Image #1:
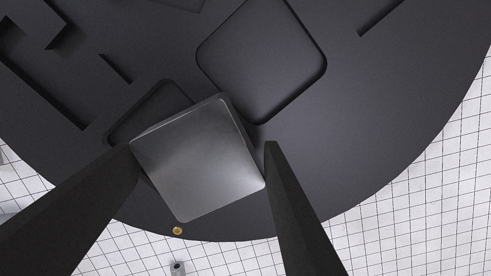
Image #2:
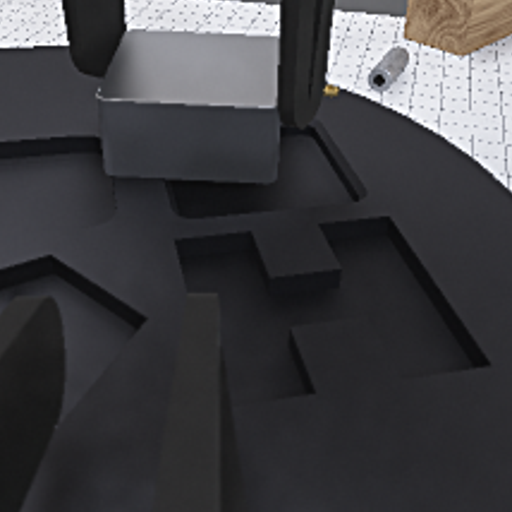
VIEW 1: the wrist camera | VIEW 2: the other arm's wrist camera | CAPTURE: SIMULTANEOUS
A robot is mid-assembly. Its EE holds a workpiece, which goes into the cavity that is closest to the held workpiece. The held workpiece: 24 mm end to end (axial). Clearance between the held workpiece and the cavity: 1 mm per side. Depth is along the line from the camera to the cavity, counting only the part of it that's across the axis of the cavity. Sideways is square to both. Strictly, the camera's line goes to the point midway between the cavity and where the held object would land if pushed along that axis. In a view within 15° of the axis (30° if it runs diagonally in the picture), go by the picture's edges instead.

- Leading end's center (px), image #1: (206, 148)
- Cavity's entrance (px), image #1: (168, 144)
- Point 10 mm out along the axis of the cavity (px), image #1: (164, 151)
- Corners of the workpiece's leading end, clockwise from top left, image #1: (144, 129), (224, 89), (264, 167), (189, 200)
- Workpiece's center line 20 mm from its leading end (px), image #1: (200, 162)
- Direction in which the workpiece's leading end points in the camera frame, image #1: [-0.02, -0.31, 0.95]
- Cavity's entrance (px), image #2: (254, 161)
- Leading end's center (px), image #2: (198, 137)
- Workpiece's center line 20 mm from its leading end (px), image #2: (197, 76)
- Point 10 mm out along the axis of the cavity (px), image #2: (254, 130)
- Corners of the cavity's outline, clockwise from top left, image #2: (157, 130), (312, 117), (364, 197), (180, 216)
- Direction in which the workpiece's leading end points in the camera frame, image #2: [-0.04, 0.76, 0.65]
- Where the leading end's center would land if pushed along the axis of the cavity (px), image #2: (198, 141)
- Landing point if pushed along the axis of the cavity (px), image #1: (206, 148)

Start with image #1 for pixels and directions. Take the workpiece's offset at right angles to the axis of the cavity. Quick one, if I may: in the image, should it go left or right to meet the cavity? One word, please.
left

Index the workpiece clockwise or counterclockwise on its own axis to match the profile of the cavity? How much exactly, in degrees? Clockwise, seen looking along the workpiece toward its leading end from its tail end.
Counterclockwise, 15 deg

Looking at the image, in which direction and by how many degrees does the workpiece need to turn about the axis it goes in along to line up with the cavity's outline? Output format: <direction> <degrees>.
counterclockwise 15

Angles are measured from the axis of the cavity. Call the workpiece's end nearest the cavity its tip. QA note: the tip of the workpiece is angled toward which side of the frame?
Right

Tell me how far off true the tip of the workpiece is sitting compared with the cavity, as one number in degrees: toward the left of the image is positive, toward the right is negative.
-2°

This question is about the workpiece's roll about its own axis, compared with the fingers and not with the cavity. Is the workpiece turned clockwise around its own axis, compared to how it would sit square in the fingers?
No

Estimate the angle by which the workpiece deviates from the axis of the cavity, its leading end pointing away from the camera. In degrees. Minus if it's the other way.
1

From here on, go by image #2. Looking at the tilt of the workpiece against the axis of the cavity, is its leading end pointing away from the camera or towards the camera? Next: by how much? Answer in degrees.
Away, 2 deg
